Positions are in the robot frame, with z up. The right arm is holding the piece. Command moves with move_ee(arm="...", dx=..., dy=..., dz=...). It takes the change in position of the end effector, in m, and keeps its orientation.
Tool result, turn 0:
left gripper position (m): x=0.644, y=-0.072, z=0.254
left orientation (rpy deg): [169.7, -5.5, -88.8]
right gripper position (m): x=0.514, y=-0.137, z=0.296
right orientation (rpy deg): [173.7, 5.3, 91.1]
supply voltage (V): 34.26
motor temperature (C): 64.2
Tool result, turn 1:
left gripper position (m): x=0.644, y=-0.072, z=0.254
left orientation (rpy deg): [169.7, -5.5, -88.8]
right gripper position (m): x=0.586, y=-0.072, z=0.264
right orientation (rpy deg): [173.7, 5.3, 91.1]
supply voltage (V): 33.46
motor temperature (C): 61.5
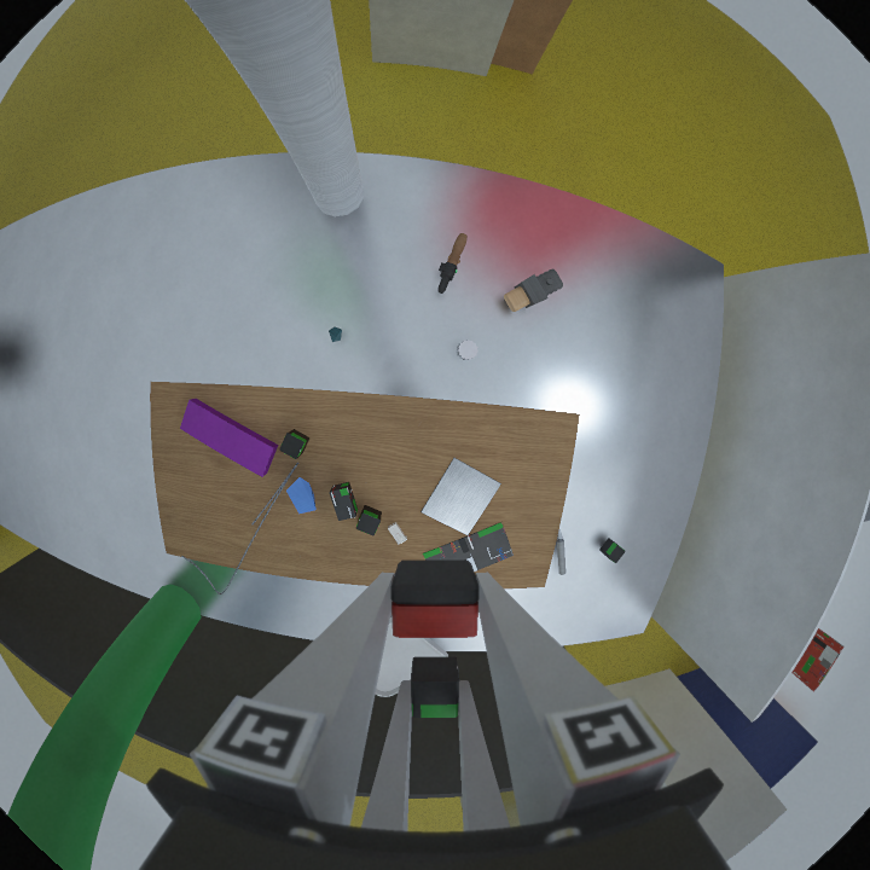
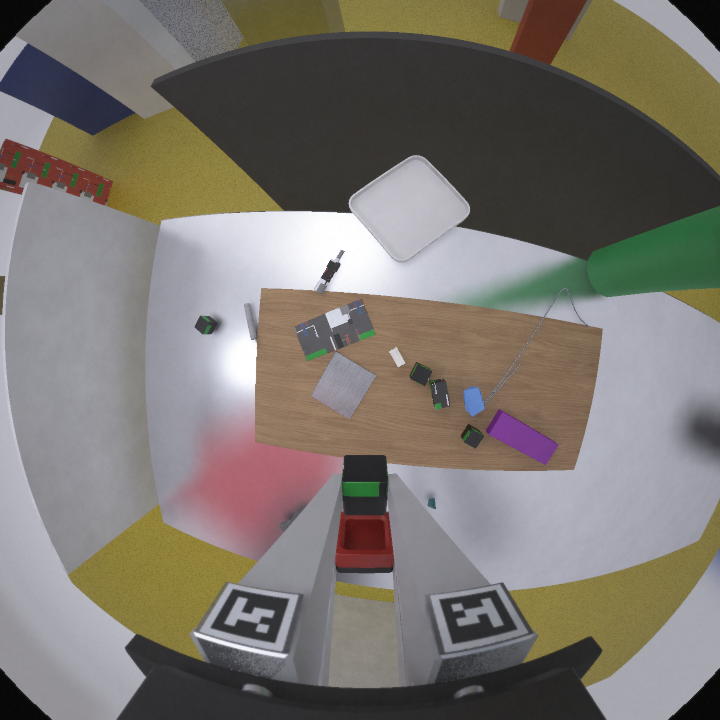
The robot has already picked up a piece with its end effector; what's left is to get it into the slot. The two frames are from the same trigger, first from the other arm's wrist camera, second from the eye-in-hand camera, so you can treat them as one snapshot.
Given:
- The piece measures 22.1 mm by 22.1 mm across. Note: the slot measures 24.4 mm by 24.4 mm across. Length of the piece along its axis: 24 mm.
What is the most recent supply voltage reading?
33.46 V
